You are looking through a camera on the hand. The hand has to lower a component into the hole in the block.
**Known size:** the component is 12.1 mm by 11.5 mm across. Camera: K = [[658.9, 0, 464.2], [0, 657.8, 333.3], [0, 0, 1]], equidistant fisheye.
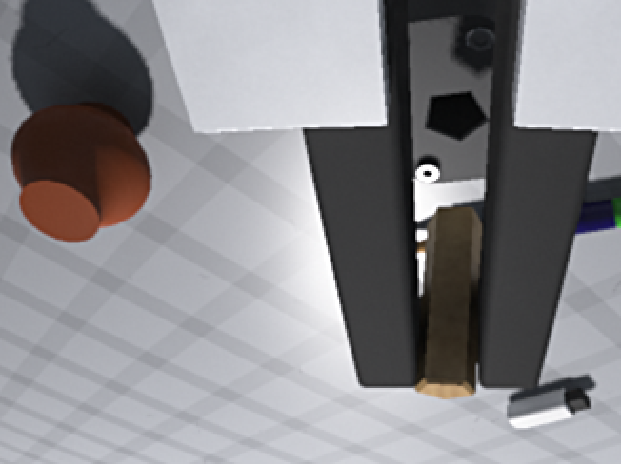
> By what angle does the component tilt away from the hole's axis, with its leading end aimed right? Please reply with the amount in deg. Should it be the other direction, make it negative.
+3

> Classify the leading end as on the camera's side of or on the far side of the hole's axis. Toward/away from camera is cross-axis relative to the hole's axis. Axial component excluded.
far side

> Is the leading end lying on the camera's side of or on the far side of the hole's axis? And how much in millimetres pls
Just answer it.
far side, 10 mm

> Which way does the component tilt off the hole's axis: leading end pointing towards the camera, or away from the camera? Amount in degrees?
towards, 11°

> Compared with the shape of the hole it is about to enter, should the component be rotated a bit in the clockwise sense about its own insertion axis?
No

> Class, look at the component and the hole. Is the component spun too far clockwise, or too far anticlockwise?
clockwise
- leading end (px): (455, 217)
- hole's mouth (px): (455, 115)
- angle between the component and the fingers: 101°
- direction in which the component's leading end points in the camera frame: [0.05, -0.93, 0.37]
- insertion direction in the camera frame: [-0.01, -0.84, 0.54]
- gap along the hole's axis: 22 mm
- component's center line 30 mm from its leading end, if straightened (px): (455, 336)
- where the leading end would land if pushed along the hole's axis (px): (455, 148)
